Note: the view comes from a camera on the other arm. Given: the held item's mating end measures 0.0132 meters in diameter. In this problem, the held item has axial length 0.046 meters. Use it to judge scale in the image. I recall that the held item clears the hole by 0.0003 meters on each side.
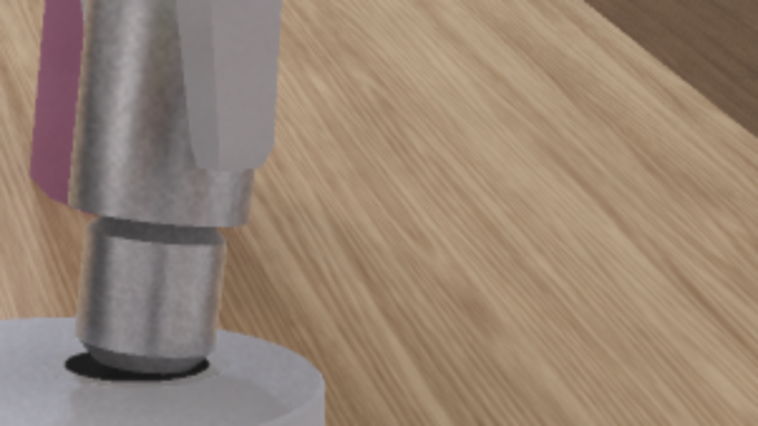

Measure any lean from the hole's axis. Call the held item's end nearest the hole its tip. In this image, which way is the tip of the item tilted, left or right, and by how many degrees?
Left, 6 degrees
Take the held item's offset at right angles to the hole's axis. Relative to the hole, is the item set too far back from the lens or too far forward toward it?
Too far forward toward the lens, 1.5 mm.
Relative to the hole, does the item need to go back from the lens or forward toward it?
Back from the lens, 1.5 mm.
